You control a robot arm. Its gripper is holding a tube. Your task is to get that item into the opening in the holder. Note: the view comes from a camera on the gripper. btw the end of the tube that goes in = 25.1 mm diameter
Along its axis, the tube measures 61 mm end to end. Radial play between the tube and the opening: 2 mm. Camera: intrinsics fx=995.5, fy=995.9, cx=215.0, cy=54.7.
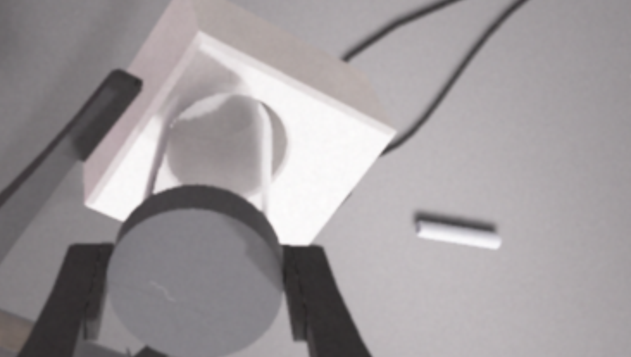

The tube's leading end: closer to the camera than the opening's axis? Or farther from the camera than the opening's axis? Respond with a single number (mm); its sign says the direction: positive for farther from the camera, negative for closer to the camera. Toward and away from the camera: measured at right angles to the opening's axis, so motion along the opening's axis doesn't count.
-9
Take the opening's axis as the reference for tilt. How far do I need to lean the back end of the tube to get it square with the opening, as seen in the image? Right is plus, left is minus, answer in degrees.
9°
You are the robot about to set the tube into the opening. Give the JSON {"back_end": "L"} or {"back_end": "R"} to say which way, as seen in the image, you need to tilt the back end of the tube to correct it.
{"back_end": "R"}
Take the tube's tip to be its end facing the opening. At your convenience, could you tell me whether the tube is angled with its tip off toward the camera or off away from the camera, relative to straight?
Away
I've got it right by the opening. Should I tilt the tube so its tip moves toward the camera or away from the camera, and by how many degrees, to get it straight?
Tip toward the camera, 9°
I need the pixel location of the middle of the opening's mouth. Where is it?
(227, 149)
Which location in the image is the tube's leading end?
(216, 131)
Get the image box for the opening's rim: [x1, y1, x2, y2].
[166, 96, 288, 199]
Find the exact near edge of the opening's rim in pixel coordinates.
(214, 97)
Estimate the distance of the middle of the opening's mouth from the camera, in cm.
23.5 cm
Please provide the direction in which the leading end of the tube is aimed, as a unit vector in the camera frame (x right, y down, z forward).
[0.06, -0.36, 0.93]
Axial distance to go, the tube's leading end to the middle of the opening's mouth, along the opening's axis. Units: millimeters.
5 mm
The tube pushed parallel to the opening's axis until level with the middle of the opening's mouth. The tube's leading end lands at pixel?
(213, 120)
